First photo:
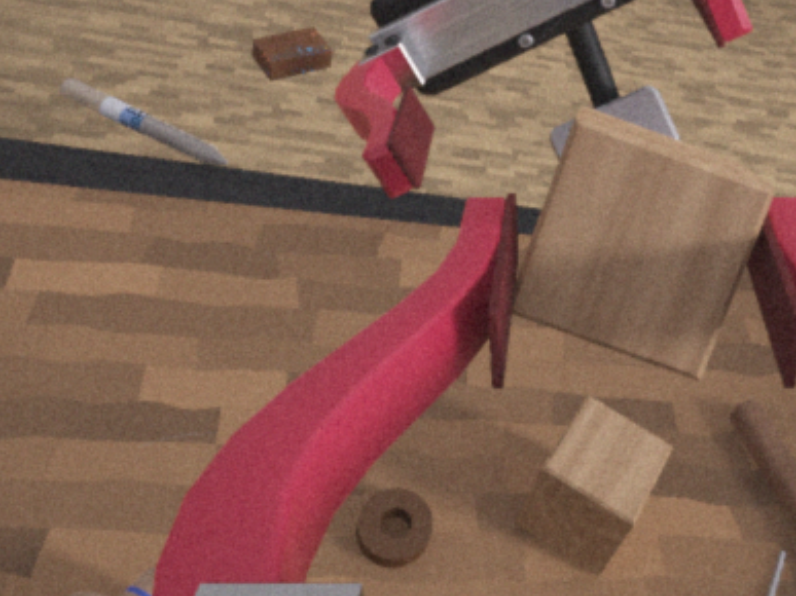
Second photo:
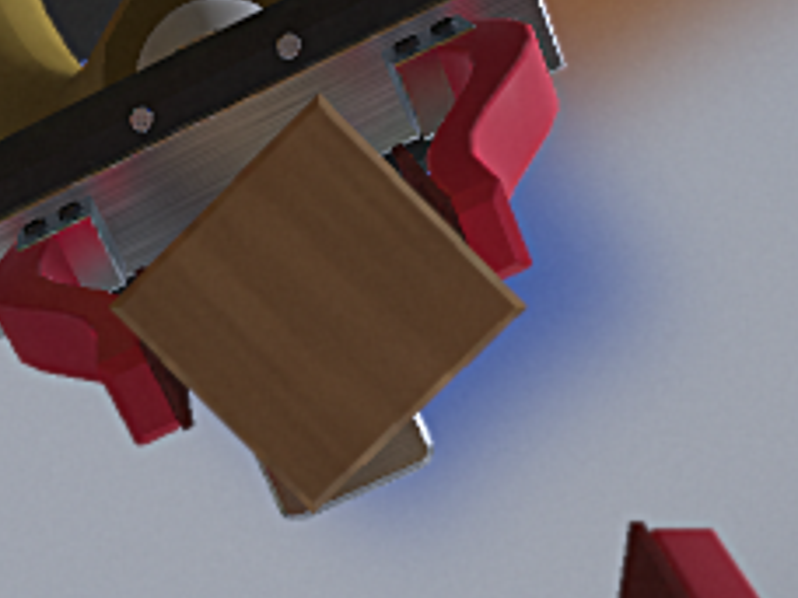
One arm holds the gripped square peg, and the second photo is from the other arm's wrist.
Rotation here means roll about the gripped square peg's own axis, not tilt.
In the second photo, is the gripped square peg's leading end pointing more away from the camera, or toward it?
toward
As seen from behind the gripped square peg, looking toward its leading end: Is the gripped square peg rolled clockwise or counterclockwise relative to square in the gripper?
clockwise
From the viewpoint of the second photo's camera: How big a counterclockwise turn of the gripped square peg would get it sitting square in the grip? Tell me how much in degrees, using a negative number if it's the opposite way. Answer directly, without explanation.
-20
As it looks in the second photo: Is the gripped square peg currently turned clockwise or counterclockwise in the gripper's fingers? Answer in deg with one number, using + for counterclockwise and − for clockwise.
20
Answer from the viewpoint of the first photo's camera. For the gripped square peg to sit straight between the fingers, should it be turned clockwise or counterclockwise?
counterclockwise
